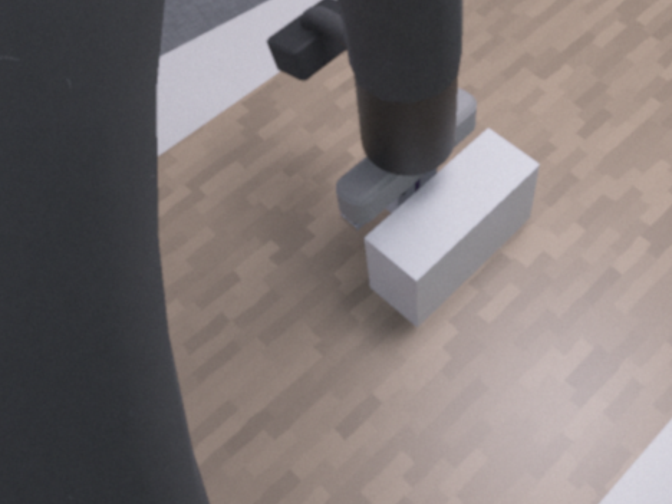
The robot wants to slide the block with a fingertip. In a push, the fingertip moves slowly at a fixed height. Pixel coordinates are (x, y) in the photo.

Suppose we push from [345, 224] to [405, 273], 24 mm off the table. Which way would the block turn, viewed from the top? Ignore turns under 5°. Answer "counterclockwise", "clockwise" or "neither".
counterclockwise
